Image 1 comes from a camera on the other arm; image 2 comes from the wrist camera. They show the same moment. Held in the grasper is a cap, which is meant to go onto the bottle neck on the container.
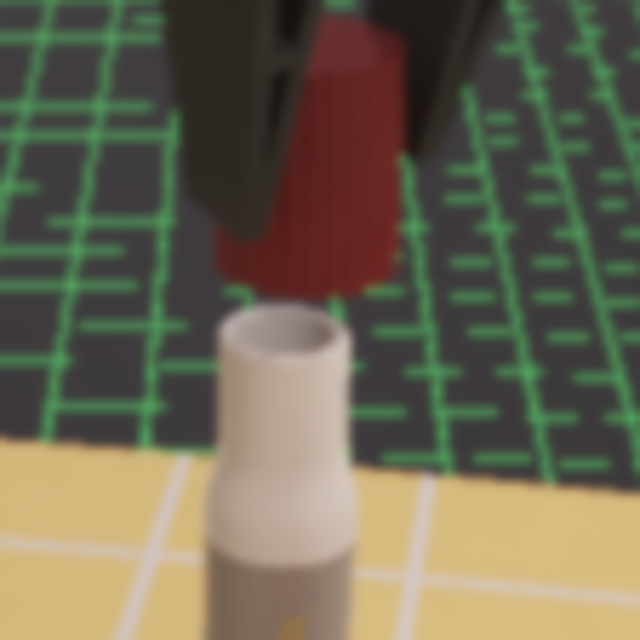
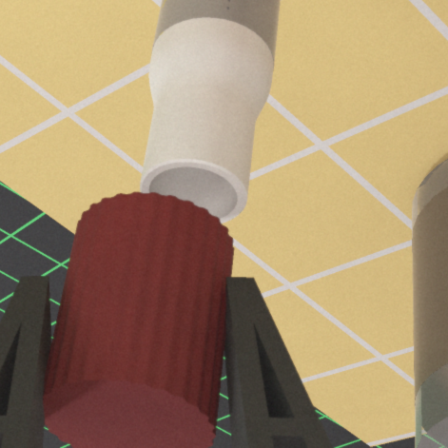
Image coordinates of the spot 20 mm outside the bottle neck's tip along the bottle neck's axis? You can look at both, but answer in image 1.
(286, 177)
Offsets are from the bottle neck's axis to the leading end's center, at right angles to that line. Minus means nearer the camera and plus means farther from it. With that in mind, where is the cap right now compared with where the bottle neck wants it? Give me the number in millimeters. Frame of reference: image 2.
+1.8 mm
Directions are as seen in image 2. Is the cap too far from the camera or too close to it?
Too far from the camera, by 1.8 mm.
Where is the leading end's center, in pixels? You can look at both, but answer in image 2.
(154, 240)
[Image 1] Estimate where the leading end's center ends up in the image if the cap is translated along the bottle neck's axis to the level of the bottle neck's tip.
(304, 319)
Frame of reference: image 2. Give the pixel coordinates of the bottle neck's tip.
(192, 195)
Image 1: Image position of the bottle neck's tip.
(284, 332)
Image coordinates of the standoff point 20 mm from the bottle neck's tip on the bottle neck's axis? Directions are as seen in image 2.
(175, 315)
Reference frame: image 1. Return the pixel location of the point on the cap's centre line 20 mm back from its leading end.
(307, 105)
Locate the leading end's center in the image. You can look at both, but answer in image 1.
(305, 262)
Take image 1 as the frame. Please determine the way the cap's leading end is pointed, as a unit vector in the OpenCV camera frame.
[0.05, 0.80, 0.60]
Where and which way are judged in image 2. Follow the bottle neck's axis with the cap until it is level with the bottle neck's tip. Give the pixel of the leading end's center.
(162, 197)
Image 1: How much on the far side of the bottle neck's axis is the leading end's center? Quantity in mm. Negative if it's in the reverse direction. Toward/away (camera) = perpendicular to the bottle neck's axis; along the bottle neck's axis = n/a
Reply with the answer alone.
4.0
